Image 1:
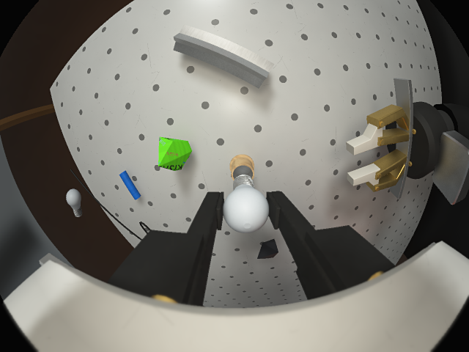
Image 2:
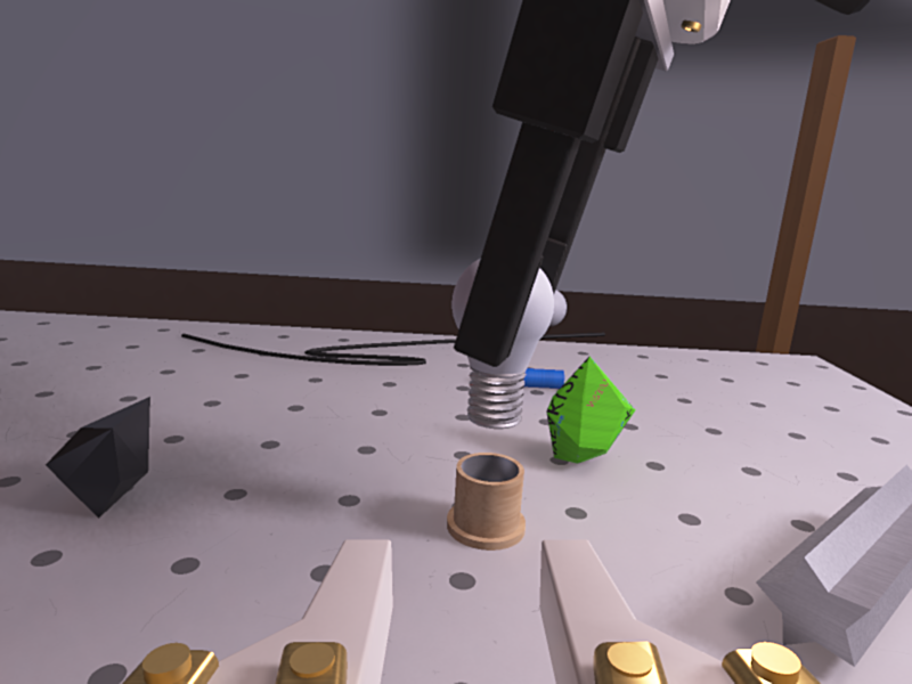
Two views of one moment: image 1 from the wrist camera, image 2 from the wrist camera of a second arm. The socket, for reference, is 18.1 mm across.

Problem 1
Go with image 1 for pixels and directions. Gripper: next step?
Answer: It's lined up and straight, so slide it straight in.
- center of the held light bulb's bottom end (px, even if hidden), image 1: (243, 183)
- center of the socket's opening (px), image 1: (242, 174)
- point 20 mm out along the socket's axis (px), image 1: (244, 185)
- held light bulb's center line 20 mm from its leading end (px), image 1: (244, 196)
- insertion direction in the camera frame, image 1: [0.00, -0.44, 0.90]
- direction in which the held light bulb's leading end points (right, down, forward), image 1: [0.00, -0.44, 0.90]
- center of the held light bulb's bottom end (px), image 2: (493, 418)
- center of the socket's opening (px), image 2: (490, 467)
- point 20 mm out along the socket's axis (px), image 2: (494, 407)
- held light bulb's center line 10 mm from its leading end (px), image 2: (496, 387)
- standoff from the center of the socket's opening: 16.3 mm
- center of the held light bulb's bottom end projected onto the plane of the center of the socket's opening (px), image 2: (490, 467)
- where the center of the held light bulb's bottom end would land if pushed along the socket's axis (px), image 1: (242, 174)
